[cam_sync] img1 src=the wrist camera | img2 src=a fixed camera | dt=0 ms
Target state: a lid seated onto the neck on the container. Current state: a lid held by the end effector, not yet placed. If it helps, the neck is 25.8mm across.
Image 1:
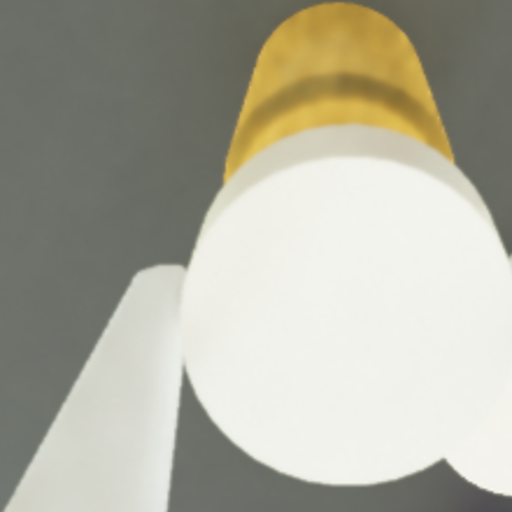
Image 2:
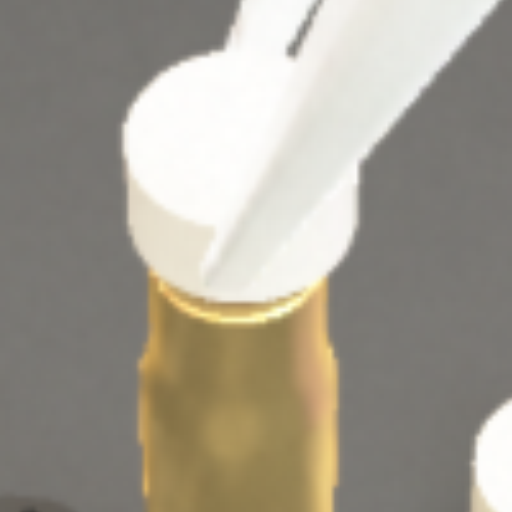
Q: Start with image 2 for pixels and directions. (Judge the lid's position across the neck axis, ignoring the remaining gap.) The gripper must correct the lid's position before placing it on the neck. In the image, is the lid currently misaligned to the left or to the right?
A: To the right

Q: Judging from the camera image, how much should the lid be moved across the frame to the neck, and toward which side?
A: 0.7 mm toward the left
